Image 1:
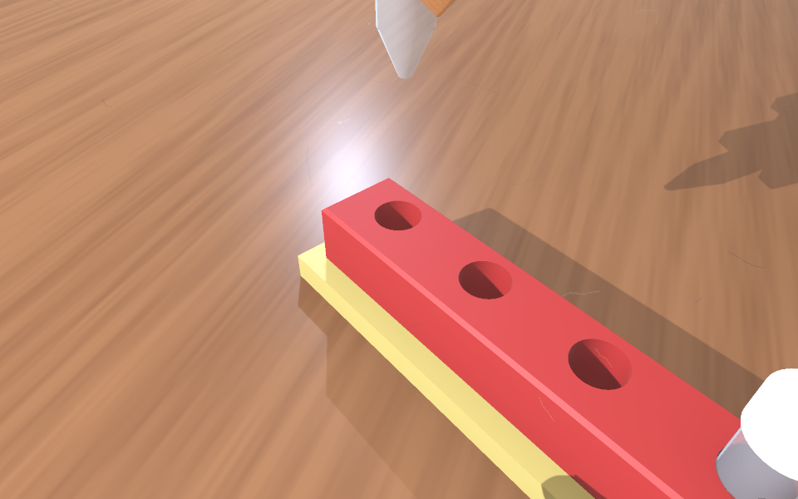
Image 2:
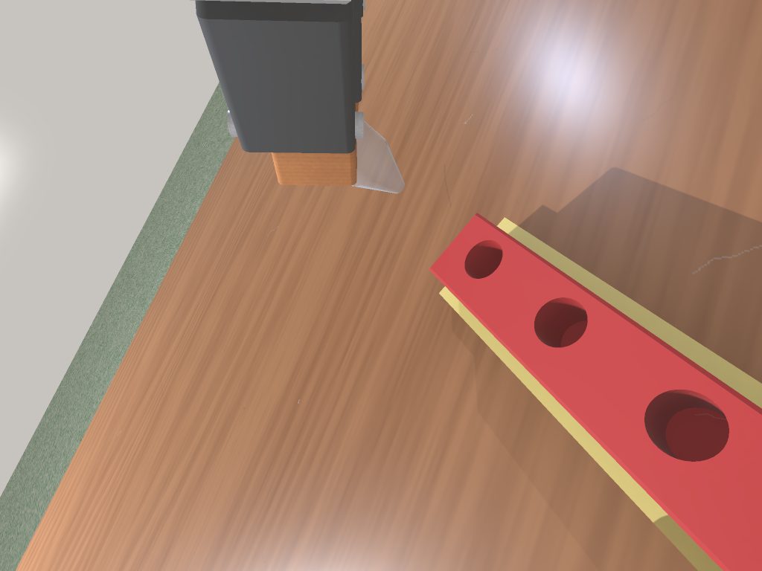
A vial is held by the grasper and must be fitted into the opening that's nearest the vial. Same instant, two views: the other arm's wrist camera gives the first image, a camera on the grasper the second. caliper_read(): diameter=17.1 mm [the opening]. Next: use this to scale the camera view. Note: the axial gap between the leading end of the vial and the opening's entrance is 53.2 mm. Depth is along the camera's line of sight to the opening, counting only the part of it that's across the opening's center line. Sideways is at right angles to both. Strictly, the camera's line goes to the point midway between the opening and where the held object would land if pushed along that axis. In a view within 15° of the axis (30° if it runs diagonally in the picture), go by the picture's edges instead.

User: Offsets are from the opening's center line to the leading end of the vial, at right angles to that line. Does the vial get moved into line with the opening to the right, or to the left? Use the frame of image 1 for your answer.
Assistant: left
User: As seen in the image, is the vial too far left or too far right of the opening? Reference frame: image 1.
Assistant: Too far right
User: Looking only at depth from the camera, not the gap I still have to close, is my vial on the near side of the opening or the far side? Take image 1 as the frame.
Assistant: It's on the near side.
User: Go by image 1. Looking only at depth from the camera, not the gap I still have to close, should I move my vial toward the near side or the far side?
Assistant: Toward the far side.
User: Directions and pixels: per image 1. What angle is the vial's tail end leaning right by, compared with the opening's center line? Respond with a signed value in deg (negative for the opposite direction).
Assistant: -0.5
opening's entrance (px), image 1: (398, 215)
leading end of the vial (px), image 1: (405, 75)
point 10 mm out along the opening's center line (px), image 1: (398, 192)
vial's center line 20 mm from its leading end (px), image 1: (406, 5)
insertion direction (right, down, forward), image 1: [-0.01, 0.74, 0.67]
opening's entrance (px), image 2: (482, 259)
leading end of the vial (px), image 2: (399, 187)
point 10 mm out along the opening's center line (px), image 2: (469, 248)
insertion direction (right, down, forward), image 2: [0.67, 0.39, 0.63]
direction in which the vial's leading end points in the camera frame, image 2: [0.68, 0.37, 0.63]
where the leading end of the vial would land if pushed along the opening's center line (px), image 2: (486, 259)
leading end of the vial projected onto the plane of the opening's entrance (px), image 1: (402, 216)
